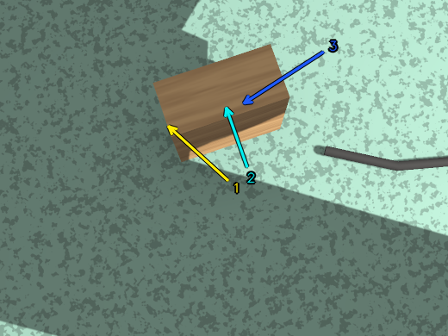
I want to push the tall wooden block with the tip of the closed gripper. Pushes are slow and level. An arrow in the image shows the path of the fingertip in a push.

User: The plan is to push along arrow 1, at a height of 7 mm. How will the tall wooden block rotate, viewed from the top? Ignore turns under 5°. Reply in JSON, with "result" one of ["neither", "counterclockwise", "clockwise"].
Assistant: {"result": "clockwise"}
